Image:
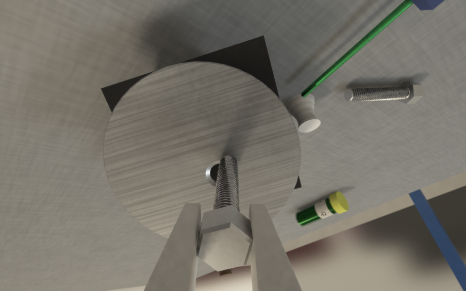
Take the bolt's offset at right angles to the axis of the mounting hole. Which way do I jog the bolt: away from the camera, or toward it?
away
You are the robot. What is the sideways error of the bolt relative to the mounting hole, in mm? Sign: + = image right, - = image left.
+3 mm
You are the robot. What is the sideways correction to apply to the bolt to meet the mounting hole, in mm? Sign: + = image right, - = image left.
-3 mm
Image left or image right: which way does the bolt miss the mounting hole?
Image right
